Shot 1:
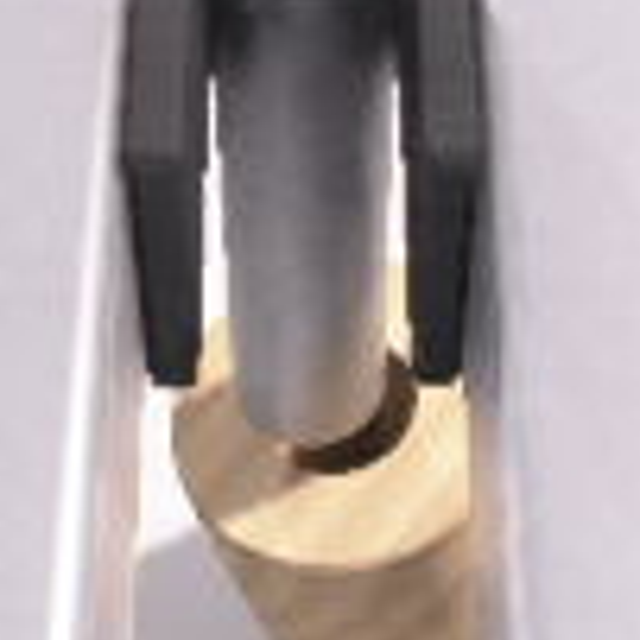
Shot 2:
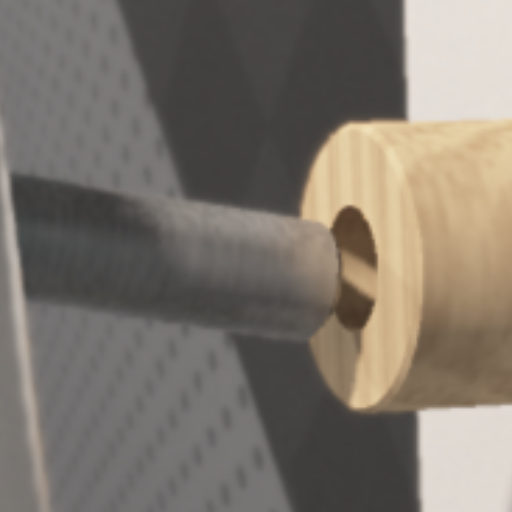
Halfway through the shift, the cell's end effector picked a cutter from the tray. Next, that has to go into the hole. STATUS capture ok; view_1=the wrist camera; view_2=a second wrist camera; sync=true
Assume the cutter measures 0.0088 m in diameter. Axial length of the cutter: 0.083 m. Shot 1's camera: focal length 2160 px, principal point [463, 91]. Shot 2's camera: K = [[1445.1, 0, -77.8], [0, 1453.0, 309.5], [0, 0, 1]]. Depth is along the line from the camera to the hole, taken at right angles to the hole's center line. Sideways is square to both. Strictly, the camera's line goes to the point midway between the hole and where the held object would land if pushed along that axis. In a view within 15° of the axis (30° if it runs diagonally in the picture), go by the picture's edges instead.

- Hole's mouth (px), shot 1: [340, 403]
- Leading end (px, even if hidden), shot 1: [308, 388]
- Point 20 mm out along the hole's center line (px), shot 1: [264, 221]
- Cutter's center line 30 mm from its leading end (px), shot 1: [304, 45]
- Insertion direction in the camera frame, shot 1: [0.15, 0.58, 0.80]
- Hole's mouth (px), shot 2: [350, 269]
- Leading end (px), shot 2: [317, 283]
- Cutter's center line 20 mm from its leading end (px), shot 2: [58, 244]
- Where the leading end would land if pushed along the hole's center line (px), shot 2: [344, 281]
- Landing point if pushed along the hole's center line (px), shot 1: [315, 405]
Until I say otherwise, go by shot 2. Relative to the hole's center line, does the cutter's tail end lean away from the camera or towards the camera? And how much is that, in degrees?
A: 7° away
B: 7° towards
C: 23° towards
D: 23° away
B
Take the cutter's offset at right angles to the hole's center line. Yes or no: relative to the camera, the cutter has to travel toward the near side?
Yes
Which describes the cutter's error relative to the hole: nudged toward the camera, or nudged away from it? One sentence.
It's nudged away from the camera.
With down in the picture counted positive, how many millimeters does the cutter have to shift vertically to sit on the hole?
-0.9 mm
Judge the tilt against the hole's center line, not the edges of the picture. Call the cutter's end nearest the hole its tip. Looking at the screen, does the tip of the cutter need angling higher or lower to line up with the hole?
Higher
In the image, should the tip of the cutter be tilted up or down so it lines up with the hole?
up
